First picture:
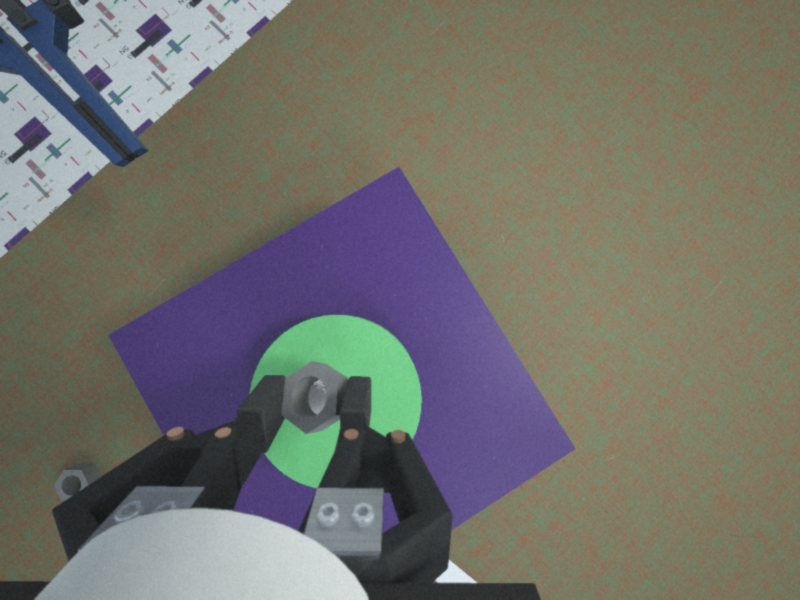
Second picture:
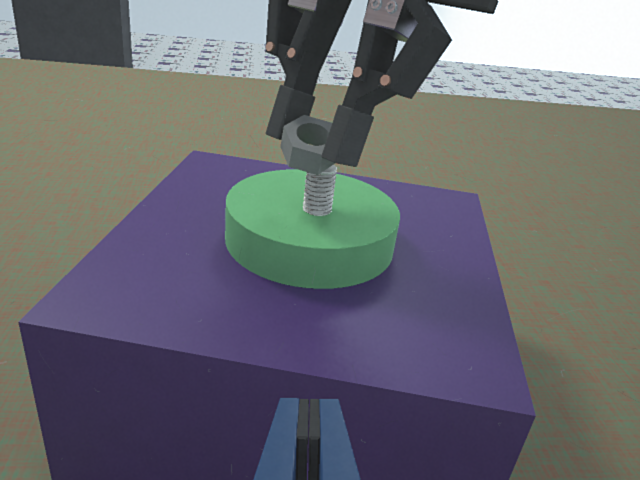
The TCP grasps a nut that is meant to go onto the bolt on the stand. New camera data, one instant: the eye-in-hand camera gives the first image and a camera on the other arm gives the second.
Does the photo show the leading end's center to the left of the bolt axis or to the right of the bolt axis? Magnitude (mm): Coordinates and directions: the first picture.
right, 6 mm

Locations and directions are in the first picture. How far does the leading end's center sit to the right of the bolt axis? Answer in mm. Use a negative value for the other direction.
6

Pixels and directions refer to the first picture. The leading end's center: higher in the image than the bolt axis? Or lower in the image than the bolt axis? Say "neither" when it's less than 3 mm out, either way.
higher

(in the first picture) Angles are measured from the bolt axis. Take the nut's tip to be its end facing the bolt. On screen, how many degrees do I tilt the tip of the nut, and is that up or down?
12°, up

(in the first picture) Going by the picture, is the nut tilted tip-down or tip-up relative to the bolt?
tip-down

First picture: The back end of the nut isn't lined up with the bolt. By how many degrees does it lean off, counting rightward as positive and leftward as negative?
-17°

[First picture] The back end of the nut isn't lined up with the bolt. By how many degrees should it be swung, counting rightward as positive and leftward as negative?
+17°

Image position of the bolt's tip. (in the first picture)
x=313, y=403

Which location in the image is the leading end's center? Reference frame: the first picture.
x=324, y=396

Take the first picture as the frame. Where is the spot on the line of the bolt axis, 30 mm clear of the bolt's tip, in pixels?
x=294, y=422

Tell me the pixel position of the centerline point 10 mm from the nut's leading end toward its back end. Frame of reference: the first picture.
x=313, y=396

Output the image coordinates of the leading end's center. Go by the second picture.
x=308, y=155

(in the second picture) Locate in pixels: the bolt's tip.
x=322, y=166

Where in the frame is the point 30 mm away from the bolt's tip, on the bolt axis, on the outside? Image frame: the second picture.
x=328, y=108

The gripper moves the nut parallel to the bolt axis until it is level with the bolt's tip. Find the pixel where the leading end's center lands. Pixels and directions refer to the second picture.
x=307, y=164

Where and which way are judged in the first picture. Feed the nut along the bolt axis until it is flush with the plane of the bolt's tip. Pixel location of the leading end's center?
x=326, y=394
